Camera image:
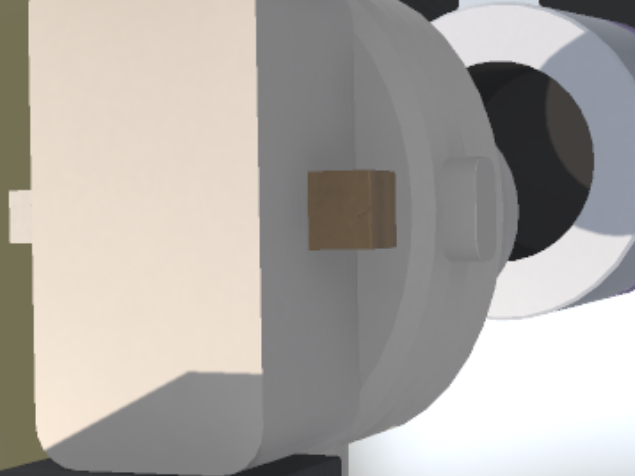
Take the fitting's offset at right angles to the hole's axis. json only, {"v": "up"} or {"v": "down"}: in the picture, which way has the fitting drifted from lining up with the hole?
{"v": "down"}

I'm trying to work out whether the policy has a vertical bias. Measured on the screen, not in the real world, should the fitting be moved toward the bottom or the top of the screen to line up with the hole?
Top

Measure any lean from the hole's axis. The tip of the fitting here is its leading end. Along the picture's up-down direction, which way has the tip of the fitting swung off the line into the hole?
Downward

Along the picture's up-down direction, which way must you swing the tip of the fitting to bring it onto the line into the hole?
Upward

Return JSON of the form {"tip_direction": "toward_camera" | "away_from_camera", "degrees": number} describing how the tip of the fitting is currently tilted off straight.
{"tip_direction": "away_from_camera", "degrees": 4.9}

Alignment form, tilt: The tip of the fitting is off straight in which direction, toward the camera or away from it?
The tip is off straight by 4.9° away from the camera.
